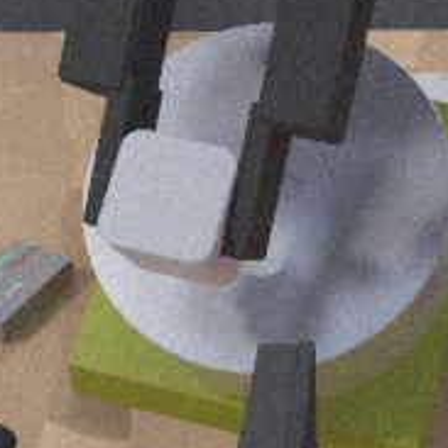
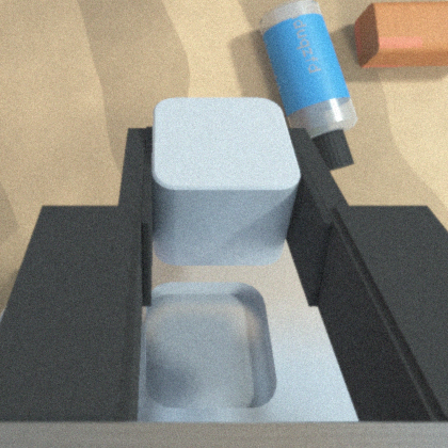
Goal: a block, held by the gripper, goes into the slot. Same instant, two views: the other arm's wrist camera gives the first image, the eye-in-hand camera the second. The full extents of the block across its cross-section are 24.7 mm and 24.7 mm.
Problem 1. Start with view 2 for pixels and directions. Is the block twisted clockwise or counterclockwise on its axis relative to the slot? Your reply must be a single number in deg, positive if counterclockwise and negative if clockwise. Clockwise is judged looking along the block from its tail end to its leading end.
0
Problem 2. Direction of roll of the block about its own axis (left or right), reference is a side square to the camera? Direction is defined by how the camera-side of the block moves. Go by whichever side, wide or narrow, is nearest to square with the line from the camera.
Right
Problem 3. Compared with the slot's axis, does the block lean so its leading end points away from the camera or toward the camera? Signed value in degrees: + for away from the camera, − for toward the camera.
-5
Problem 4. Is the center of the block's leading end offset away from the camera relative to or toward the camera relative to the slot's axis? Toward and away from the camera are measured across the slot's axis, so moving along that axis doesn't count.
Away
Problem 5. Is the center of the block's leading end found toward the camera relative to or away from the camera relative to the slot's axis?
Away
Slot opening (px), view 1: (241, 215)
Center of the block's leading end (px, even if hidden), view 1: (195, 224)
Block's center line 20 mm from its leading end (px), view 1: (168, 196)
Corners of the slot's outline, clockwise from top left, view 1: (204, 152), (312, 175), (280, 281), (170, 255)
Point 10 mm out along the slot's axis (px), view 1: (232, 199)
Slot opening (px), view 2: (208, 339)
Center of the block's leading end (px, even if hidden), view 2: (214, 215)
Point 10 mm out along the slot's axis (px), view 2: (211, 319)
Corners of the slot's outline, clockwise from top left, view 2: (146, 282), (261, 282), (281, 407), (144, 408)
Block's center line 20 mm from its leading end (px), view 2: (221, 142)
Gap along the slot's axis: 28.0 mm
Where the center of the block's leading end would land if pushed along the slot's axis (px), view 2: (205, 283)
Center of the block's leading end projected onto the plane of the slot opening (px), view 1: (224, 266)
